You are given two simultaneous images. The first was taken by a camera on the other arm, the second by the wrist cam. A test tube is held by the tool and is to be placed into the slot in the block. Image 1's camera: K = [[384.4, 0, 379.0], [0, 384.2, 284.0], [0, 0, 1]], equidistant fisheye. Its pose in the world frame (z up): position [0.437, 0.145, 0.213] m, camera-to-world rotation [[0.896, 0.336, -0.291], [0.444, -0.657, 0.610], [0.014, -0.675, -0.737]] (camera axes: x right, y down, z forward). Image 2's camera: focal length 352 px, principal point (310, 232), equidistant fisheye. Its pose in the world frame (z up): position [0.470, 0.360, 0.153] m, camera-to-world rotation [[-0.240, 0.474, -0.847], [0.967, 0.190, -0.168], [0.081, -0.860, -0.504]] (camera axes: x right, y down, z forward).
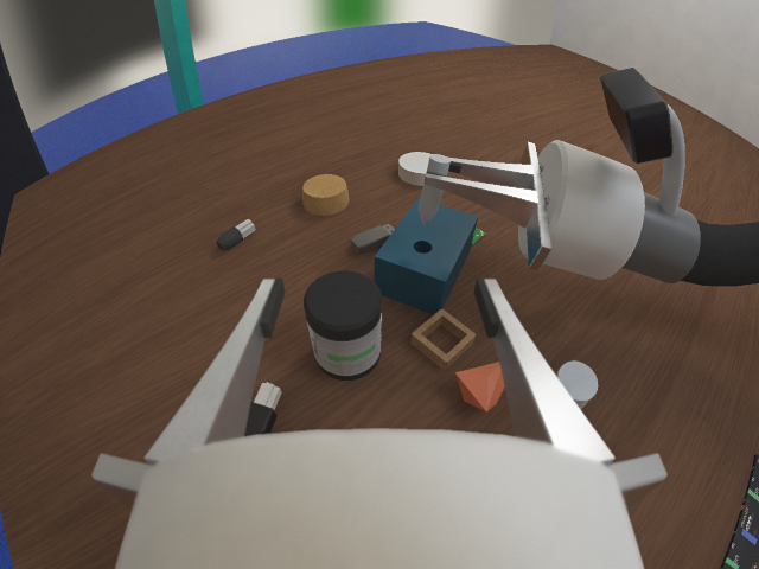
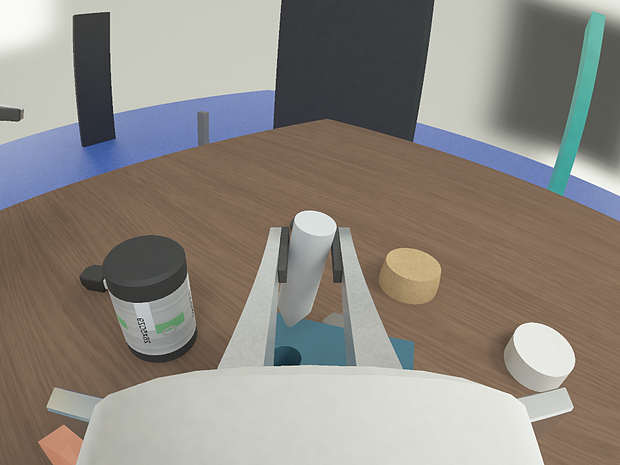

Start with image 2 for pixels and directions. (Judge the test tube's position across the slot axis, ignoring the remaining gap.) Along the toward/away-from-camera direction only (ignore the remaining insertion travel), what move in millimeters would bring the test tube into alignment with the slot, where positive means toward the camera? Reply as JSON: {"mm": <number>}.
{"mm": 0.9}

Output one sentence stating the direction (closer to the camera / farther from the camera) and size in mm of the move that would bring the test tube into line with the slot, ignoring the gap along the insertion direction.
Move it 0.9 mm closer to the camera.

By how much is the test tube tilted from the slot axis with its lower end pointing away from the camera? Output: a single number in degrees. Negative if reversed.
+6

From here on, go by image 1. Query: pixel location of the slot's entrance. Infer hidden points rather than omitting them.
(422, 246)

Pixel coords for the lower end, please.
(424, 223)

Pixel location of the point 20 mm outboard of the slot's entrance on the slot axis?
(425, 224)

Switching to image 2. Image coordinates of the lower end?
(289, 323)

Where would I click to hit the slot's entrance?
(285, 357)

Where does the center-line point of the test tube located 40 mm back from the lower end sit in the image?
(310, 242)

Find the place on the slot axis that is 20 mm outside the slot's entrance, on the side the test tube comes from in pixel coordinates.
(287, 324)

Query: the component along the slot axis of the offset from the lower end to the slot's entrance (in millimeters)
19.8 mm

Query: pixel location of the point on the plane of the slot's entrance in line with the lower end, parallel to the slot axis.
(287, 356)

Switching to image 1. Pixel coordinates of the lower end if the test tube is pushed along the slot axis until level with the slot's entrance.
(421, 246)
